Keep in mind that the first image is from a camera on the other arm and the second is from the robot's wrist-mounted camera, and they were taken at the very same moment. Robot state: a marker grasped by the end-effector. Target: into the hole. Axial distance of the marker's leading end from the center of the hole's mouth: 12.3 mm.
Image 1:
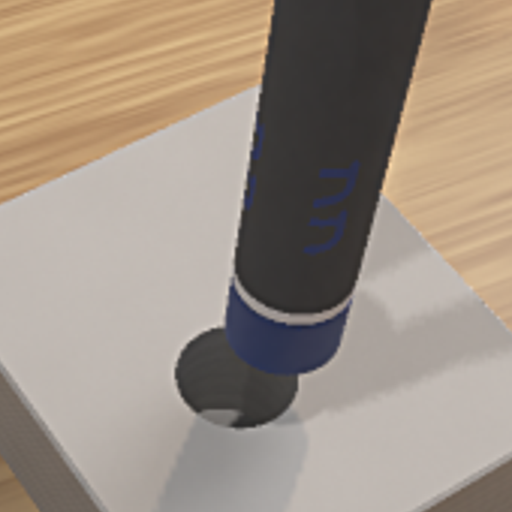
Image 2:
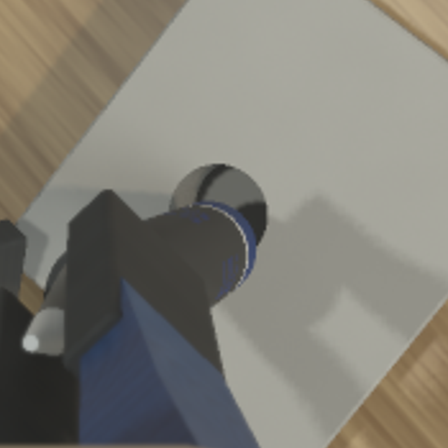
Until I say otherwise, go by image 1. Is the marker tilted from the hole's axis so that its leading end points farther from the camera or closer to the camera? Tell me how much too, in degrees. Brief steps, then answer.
If it were straight, the marker would be seen about 36° from end-on
It's seen about 39° from end-on
Its tail end leans 39 - 36 = 3° farther from the camera, so its leading end points closer to the camera
Answer: 3 degrees closer

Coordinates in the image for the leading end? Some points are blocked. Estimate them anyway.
(282, 332)

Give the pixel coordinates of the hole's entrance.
(236, 376)

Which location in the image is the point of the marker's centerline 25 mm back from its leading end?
(307, 211)

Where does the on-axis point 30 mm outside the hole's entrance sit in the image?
(258, 249)

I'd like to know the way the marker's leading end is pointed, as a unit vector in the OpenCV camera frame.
[-0.04, 0.54, 0.84]

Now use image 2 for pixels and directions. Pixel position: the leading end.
(209, 248)

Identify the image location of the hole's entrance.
(217, 214)

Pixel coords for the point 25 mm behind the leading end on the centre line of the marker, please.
(186, 260)

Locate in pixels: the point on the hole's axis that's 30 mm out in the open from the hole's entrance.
(182, 225)

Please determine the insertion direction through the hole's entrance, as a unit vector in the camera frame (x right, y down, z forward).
[0.26, 0.03, 0.96]

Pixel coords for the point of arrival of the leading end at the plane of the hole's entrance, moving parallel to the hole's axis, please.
(223, 242)

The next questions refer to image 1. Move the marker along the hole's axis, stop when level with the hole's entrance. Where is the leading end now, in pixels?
(271, 380)

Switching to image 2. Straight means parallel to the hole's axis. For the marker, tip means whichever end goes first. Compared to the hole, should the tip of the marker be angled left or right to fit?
Right.

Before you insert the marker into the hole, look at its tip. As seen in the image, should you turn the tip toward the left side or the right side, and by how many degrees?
The right side, 3 degrees
